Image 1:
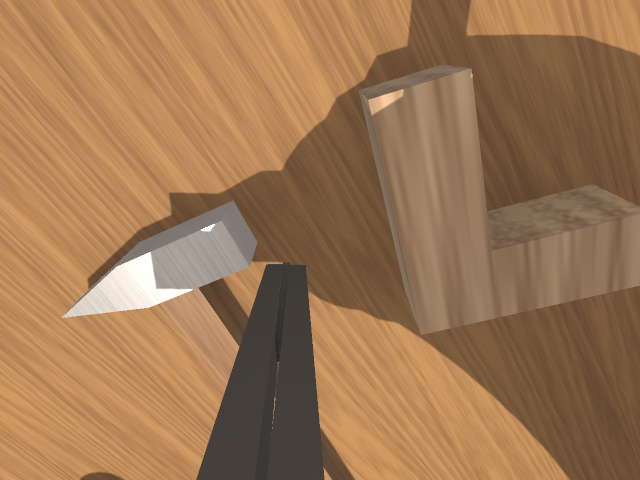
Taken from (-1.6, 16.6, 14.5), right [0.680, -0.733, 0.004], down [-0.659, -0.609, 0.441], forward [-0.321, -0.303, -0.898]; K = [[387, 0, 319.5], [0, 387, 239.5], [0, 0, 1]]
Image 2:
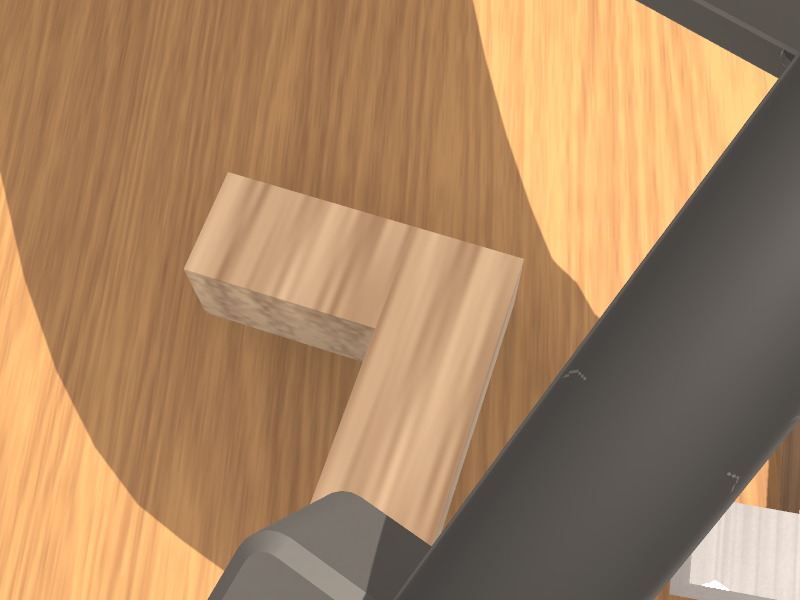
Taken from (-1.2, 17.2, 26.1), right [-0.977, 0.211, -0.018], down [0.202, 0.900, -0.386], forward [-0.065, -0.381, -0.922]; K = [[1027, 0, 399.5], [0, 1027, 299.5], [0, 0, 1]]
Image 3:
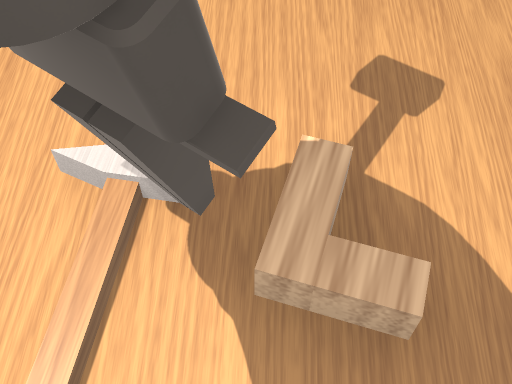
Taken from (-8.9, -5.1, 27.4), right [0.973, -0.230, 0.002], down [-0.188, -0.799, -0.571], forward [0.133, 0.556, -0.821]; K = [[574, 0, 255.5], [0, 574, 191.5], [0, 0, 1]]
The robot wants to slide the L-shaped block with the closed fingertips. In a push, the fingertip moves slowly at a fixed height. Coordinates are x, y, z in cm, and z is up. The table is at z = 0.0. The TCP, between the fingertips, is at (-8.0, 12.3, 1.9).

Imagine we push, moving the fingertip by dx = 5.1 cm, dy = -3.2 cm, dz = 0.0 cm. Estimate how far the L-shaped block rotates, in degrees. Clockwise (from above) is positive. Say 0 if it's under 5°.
0
